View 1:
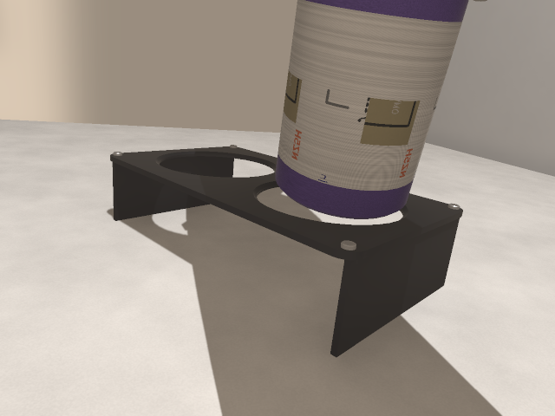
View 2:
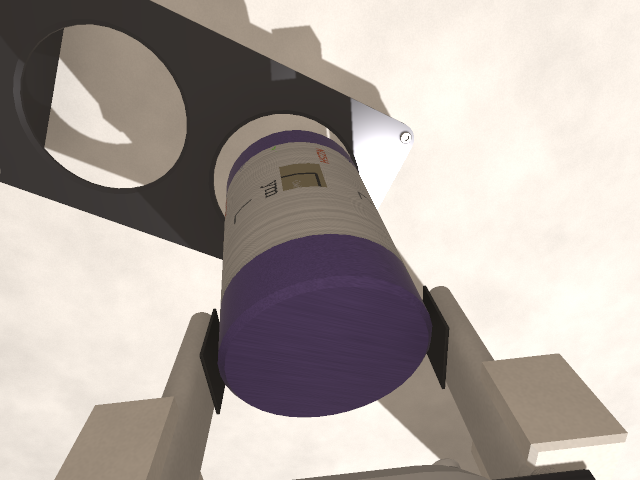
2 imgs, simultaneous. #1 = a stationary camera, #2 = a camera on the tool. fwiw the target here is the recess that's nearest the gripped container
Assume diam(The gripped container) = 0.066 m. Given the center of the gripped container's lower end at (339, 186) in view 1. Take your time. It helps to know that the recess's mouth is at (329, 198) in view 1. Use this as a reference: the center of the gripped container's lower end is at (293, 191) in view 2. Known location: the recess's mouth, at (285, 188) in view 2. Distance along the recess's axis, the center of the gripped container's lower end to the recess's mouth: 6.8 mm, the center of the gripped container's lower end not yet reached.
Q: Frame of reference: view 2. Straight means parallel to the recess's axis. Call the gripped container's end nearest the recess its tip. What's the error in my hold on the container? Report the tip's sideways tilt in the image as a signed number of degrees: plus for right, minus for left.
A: -6°

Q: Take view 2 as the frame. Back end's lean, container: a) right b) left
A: a

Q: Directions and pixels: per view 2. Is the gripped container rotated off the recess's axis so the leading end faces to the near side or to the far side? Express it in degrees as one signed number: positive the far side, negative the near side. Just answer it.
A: -11

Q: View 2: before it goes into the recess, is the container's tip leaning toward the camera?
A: yes

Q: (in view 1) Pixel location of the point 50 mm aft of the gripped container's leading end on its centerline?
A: (361, 86)

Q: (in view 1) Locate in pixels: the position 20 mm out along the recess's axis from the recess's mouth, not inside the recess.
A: (334, 159)

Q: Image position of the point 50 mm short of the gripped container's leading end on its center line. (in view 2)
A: (306, 253)

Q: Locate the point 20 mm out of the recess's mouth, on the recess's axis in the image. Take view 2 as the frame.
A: (284, 202)

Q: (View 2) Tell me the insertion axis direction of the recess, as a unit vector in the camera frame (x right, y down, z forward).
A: [-0.06, -0.44, 0.89]

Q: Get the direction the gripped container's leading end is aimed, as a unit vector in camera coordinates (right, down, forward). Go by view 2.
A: [-0.16, -0.60, 0.78]

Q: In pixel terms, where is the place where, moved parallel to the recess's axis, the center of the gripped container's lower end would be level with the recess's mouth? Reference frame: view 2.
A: (293, 187)

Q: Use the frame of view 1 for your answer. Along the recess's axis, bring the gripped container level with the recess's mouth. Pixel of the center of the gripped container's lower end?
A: (337, 199)
